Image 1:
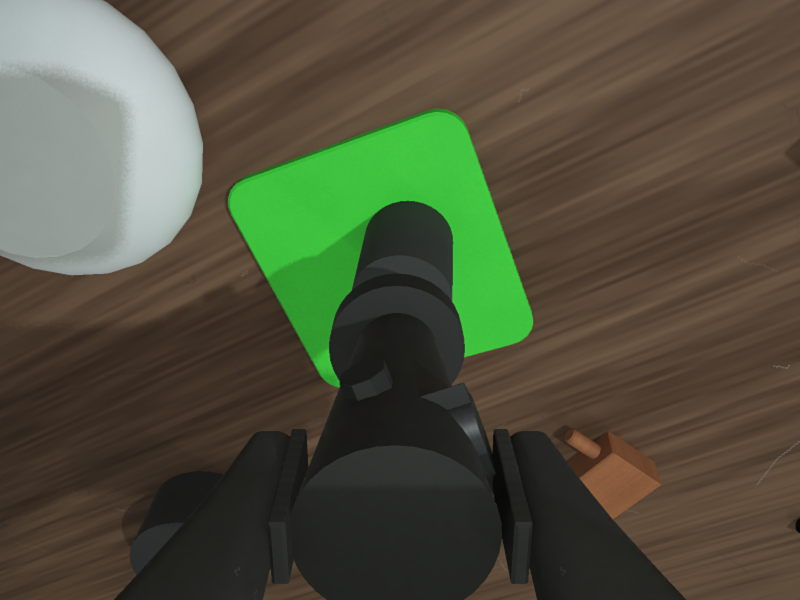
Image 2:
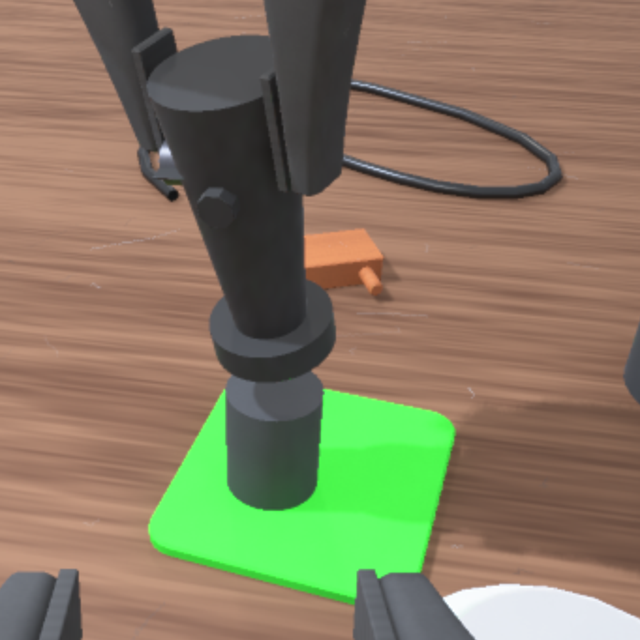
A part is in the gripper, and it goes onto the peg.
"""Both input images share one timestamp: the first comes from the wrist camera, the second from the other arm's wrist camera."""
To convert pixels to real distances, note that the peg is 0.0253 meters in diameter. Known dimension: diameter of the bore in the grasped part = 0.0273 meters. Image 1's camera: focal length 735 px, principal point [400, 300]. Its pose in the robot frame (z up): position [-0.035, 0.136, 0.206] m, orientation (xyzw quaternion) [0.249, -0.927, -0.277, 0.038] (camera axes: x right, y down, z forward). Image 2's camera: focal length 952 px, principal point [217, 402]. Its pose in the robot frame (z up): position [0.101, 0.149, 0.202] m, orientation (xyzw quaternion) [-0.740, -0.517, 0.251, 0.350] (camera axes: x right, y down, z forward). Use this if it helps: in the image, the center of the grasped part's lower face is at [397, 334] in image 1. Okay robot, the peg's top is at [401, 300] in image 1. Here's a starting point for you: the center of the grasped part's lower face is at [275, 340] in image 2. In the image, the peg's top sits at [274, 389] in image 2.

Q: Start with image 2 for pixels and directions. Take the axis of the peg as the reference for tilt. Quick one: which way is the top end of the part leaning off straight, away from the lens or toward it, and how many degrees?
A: Toward the lens, 7°
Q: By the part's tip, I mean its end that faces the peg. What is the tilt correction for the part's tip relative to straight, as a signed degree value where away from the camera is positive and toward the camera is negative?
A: -7°
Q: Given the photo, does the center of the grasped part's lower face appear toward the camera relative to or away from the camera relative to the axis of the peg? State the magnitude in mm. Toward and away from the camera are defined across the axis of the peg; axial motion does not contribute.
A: toward, 0.4 mm
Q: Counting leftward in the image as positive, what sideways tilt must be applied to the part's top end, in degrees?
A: -10°
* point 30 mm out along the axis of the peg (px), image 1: [392, 374]
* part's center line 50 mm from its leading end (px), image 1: [395, 455]
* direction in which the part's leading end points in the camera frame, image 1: [0.00, -0.36, 0.93]
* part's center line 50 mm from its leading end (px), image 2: [240, 164]
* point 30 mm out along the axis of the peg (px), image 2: [278, 290]
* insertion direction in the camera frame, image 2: [0.01, 0.78, 0.63]
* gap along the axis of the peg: 15.6 mm
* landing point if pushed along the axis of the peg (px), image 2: [273, 390]
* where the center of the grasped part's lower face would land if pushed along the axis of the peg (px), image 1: [401, 298]
